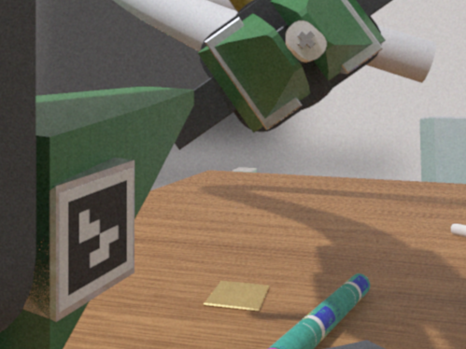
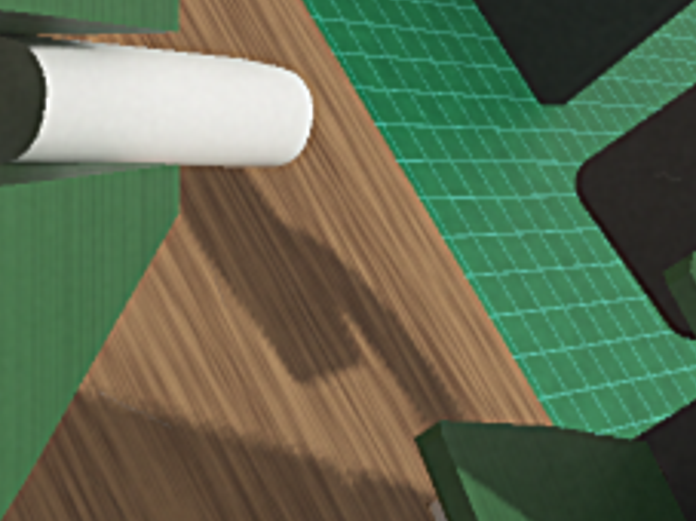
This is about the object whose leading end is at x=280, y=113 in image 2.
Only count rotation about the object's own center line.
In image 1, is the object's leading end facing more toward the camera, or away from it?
Toward
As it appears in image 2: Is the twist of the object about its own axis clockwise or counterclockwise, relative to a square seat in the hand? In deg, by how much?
12° clockwise
